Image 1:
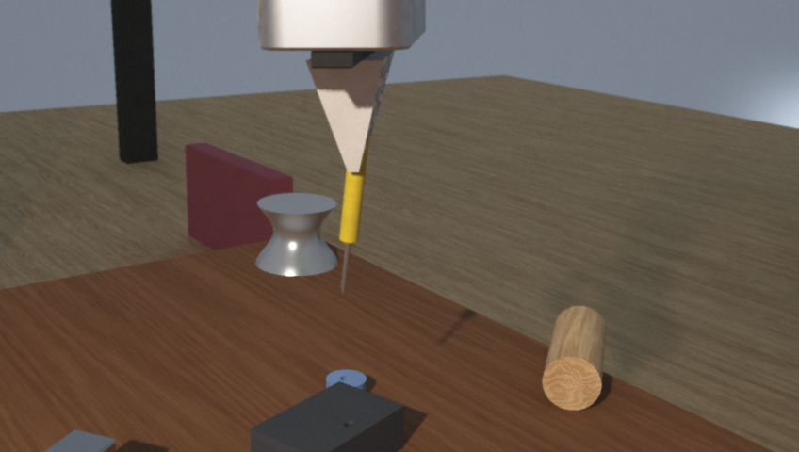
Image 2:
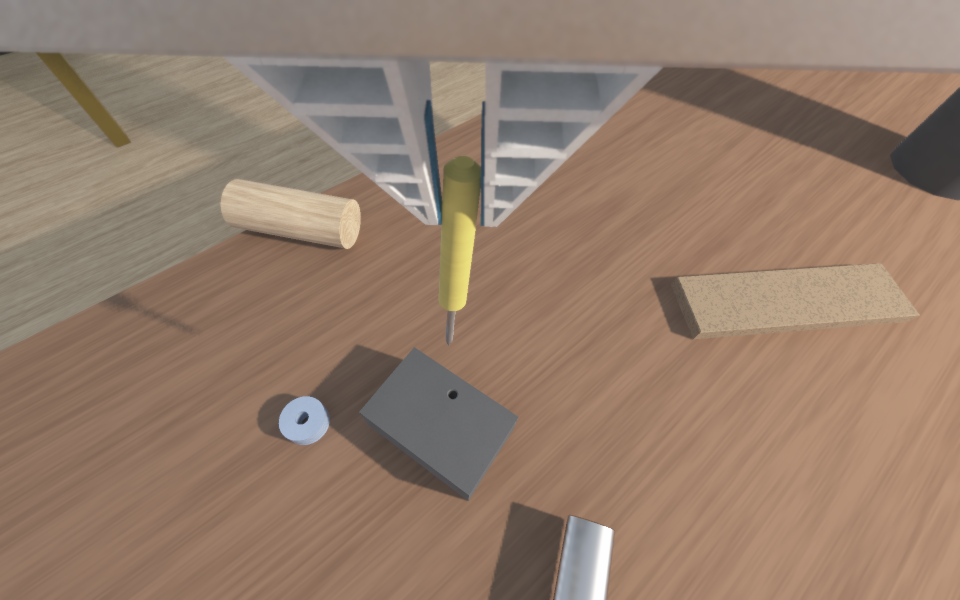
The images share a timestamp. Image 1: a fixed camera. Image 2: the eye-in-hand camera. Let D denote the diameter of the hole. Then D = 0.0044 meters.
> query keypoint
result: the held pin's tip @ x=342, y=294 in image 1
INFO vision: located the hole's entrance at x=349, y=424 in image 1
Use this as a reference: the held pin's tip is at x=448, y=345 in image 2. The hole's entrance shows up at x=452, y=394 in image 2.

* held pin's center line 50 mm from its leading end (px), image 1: x=354, y=187
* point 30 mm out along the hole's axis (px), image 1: x=350, y=365
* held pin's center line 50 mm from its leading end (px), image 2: x=457, y=243
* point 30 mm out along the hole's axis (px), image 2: x=451, y=371
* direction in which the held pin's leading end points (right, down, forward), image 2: [-0.10, 0.59, 0.80]
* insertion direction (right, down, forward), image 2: [-0.04, 0.52, 0.85]
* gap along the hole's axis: 0.0642 m
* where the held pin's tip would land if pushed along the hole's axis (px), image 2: x=452, y=402
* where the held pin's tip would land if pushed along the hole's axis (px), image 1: x=340, y=423
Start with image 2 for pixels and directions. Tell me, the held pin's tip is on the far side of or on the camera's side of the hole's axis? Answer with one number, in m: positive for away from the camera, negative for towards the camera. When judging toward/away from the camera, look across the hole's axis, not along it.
-0.0041
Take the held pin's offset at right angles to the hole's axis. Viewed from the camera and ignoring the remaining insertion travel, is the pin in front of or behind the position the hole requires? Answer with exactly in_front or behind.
in_front
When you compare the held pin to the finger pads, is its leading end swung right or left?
left
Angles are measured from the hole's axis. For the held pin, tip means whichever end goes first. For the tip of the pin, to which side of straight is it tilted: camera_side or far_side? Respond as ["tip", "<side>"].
["tip", "camera_side"]
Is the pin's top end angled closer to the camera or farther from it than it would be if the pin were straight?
It's angled farther from the camera.
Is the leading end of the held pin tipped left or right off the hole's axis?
left
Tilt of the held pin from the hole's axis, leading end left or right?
left
